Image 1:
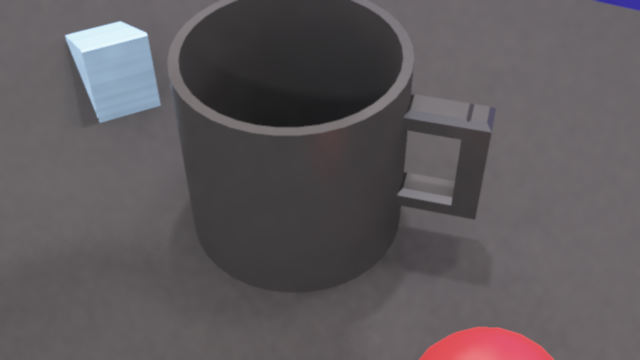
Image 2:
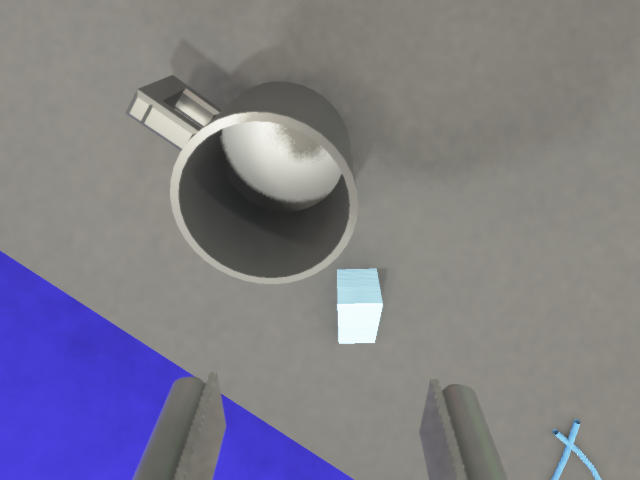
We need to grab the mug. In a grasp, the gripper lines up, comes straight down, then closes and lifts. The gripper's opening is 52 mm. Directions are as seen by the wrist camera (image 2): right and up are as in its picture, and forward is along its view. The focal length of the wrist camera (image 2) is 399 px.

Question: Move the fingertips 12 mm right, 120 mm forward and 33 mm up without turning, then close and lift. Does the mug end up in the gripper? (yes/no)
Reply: no

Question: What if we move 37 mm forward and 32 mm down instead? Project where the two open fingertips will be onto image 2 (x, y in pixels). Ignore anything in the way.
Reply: (248, 449) and (396, 454)

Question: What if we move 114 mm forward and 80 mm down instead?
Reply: (273, 462) and (369, 465)

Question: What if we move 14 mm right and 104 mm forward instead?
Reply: (298, 319) and (398, 322)

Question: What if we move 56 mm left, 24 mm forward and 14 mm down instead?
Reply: (65, 412) and (227, 417)
